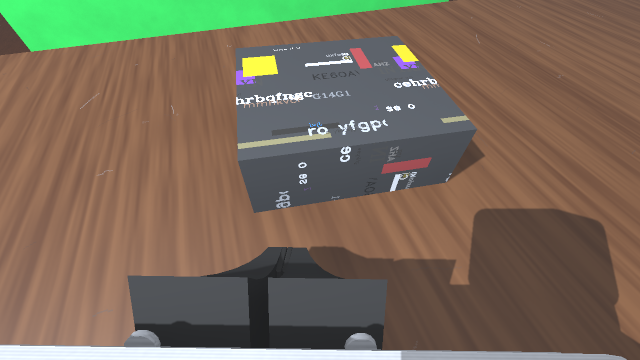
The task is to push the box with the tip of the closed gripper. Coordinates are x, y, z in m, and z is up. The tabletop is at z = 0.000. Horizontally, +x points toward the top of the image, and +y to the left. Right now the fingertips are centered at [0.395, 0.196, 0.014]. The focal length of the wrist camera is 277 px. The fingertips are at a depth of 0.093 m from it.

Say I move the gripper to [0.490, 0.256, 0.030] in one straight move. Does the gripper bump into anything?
Yes

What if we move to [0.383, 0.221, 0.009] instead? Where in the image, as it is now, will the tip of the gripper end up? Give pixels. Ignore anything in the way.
[211, 305]
